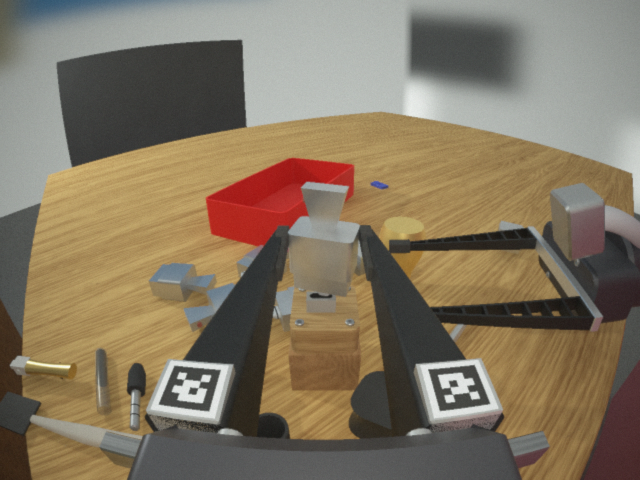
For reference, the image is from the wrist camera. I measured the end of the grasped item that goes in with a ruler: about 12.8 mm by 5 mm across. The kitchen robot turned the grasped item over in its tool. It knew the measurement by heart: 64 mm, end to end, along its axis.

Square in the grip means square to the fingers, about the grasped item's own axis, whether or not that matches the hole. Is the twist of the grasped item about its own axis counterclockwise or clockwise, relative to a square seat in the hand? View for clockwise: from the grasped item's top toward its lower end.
Clockwise

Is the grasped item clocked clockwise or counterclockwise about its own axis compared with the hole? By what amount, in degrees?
15.9 degrees clockwise

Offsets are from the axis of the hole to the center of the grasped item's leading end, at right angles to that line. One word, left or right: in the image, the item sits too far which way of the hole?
right

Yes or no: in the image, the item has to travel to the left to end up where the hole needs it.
Yes

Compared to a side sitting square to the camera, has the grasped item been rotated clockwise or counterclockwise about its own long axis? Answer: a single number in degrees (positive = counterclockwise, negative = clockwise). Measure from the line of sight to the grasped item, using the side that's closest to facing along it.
-15.4

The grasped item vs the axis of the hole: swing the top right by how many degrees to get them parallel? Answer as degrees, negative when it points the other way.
-0.8

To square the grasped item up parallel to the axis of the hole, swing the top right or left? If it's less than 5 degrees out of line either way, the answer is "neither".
neither

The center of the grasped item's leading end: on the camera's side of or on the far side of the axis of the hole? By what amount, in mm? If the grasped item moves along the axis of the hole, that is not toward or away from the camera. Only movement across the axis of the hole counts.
0.4 mm to the far side

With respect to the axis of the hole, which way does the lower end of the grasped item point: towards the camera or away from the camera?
Away

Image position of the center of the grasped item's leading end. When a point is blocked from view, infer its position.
(323, 294)

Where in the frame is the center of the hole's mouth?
(321, 295)

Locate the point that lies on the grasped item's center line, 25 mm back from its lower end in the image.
(324, 257)

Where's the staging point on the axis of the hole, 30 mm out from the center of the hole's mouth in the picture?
(320, 249)

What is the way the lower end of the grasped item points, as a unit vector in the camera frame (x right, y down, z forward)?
[-0.01, 0.87, 0.50]

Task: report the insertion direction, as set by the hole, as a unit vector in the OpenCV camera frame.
[0.01, 0.88, 0.47]

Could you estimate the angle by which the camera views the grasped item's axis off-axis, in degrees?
51.2

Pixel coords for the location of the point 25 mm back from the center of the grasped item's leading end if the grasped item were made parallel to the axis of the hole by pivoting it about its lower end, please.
(323, 256)

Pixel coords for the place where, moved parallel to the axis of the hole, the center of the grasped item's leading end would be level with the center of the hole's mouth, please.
(323, 295)
